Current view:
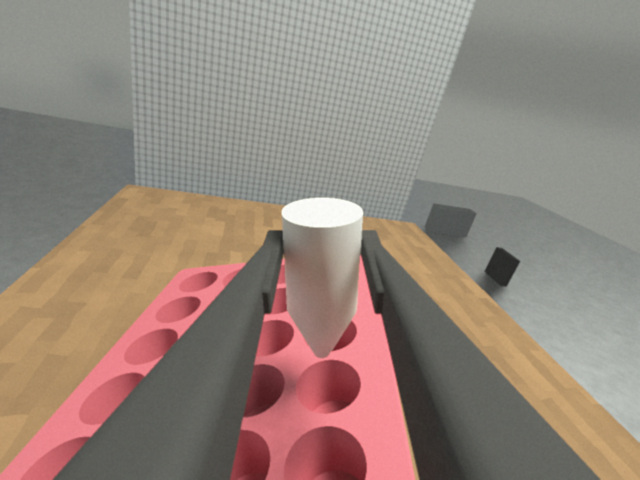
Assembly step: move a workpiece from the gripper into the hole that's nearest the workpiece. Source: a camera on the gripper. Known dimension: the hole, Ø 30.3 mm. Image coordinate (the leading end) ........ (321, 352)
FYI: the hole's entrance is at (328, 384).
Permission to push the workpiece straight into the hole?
No. Swing the workpiece's tail end 8° left and 3° away from the camera, pivoting on its leading end. Shift the workpiece 1.4 mm away from the camera. Then slide it straight in.
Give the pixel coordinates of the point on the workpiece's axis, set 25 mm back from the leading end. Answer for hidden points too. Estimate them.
(321, 305)
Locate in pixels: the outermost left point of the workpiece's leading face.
(313, 353)
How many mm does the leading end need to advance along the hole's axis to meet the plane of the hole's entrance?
20.8 mm
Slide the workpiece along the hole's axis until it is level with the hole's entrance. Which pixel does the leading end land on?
(328, 386)
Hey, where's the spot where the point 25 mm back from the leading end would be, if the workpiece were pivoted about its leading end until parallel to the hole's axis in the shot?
(313, 304)
